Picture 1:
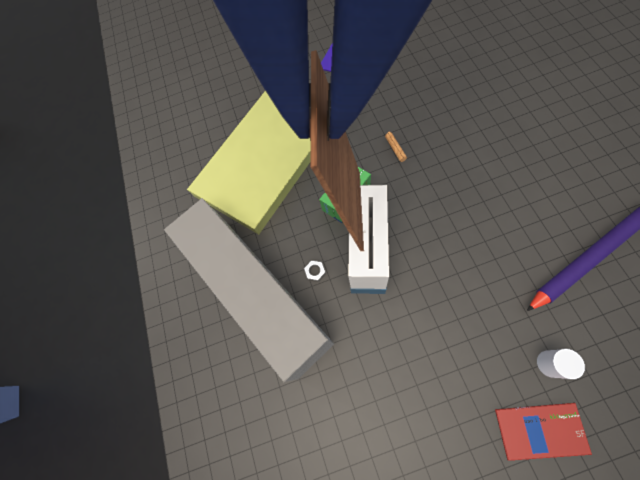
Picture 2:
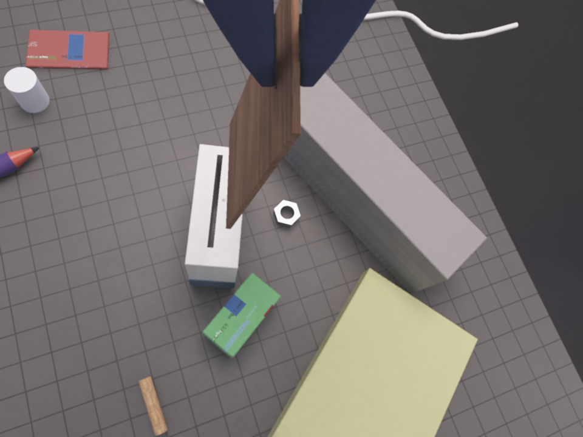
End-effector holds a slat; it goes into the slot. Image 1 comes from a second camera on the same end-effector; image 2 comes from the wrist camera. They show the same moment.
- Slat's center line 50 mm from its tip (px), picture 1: (341, 168)
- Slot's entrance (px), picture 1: (370, 231)
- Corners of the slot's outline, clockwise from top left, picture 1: (368, 197), (372, 197), (373, 268), (368, 268)
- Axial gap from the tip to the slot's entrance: 36.3 mm
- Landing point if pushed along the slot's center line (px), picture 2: (228, 201)
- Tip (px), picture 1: (360, 210)
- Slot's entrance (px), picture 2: (215, 199)
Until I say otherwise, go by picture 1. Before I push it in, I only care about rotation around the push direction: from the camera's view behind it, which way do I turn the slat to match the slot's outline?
Clockwise
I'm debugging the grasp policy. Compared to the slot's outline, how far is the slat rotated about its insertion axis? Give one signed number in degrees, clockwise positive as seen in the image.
-3°
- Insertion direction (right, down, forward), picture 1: [0.13, 0.34, 0.93]
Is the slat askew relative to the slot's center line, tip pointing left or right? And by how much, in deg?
Right, 10°
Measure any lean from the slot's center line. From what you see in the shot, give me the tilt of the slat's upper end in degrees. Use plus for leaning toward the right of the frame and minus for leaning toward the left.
-10°
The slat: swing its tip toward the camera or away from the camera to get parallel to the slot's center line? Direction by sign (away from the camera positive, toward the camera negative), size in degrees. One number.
0
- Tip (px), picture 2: (230, 174)
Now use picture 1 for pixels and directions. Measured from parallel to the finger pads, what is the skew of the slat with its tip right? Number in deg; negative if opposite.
18
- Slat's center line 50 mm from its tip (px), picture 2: (255, 125)
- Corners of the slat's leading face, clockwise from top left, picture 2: (229, 124), (234, 124), (230, 229), (225, 228)
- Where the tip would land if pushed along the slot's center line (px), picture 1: (360, 231)
